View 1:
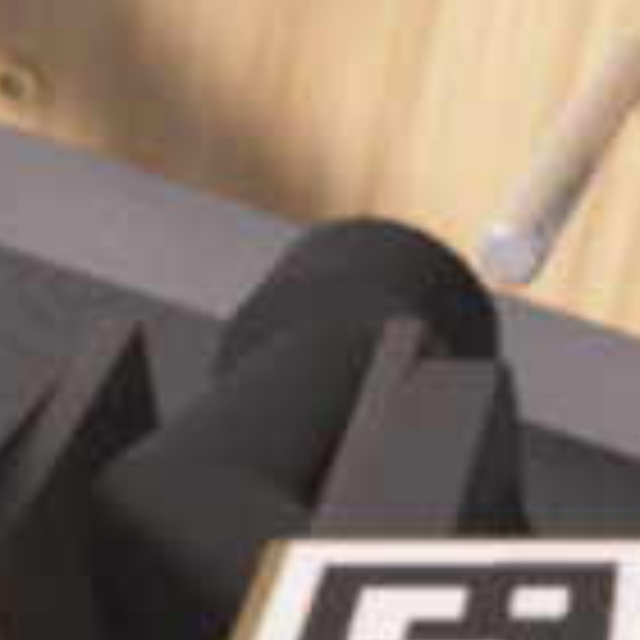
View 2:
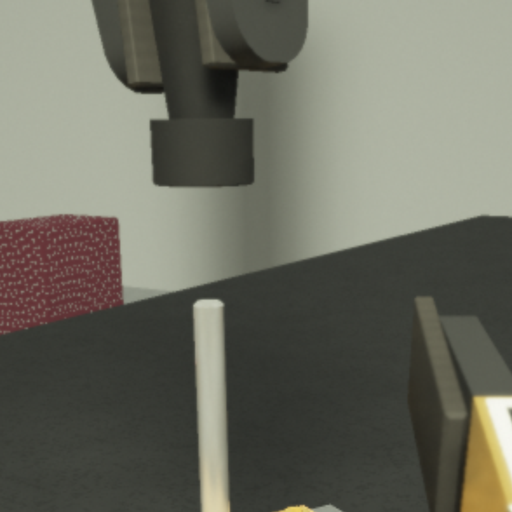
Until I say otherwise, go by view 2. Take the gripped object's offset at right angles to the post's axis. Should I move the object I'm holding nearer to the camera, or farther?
I should move it farther.
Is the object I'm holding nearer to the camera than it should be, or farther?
It's nearer than it should be.
